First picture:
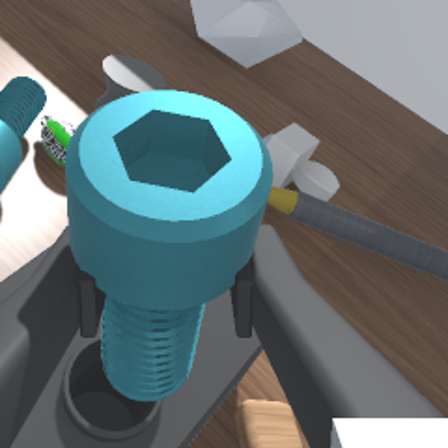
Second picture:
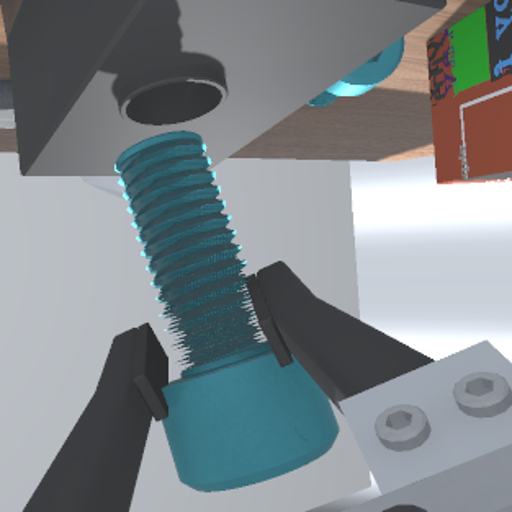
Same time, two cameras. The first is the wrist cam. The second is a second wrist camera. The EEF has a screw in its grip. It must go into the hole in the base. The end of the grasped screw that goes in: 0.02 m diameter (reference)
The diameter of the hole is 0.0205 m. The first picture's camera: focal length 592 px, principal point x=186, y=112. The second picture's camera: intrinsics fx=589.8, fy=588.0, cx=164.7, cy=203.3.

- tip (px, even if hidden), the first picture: x=146, y=357
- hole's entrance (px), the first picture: x=115, y=381
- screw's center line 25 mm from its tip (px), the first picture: x=154, y=294
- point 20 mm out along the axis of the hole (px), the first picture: x=131, y=341
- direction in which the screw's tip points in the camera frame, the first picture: [-0.10, 0.75, 0.65]
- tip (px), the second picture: x=157, y=150
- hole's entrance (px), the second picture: x=174, y=105
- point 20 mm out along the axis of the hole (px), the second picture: x=190, y=195
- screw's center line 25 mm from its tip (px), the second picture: x=195, y=262
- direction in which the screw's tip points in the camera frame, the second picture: [-0.30, -0.92, 0.24]
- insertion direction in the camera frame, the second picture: [-0.16, -0.95, 0.25]
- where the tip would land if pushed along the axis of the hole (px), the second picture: x=152, y=115
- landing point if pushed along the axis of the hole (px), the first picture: x=139, y=373
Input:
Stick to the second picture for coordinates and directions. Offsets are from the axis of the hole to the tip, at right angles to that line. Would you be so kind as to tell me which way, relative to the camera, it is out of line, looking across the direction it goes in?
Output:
Away from the camera
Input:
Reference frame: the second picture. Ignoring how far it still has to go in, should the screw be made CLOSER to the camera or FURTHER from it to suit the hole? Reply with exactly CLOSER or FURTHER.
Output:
CLOSER
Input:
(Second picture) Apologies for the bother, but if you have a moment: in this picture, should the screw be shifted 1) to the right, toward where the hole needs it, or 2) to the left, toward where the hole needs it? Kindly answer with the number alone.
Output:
1
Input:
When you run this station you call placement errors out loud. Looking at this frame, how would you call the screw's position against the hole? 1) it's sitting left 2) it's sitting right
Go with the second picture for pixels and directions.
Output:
1
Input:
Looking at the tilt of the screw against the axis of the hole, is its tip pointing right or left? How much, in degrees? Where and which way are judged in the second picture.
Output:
8 degrees left
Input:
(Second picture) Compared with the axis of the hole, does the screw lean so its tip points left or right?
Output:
left
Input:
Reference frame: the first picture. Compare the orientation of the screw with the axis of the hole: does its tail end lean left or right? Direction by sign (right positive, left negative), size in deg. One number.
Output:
-8
